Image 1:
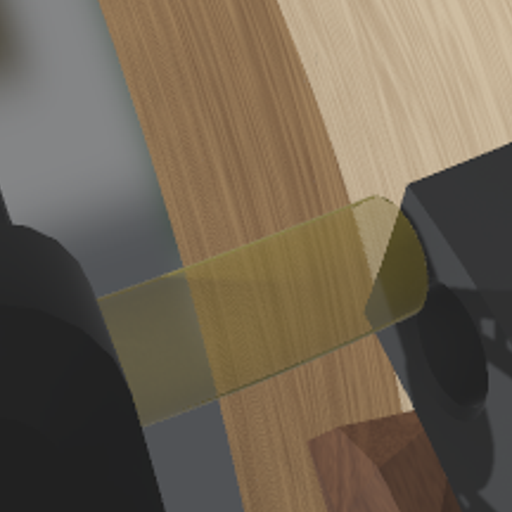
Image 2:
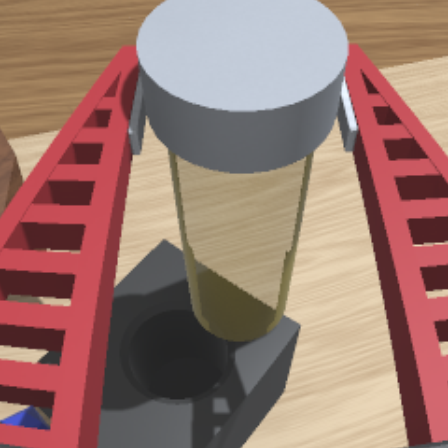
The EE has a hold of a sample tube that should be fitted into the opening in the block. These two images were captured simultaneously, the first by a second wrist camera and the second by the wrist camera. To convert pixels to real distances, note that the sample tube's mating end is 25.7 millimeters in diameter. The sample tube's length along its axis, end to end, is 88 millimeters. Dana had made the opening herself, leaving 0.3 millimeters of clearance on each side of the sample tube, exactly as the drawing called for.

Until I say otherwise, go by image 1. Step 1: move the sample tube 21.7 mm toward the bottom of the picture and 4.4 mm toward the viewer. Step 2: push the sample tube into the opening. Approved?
Not yet. Tilt the sample tube's back end 2° away from the viewer, pivoting on its tip. Then make that move, and guide it straight in.

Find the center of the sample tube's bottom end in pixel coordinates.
(394, 254)

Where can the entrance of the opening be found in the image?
(443, 349)

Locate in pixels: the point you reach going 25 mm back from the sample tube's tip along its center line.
(291, 297)

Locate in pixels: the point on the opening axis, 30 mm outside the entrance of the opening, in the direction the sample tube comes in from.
(312, 408)

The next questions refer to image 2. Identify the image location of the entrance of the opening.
(177, 350)

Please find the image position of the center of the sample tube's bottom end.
(238, 299)

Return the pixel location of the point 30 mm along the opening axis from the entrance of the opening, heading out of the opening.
(164, 298)

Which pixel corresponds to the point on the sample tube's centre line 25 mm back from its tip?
(239, 255)

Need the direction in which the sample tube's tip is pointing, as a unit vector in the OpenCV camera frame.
[-0.01, 0.73, 0.69]

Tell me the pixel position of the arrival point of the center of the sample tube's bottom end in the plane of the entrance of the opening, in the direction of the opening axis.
(238, 300)

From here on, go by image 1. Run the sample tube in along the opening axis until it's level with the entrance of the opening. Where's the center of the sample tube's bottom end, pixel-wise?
(397, 253)
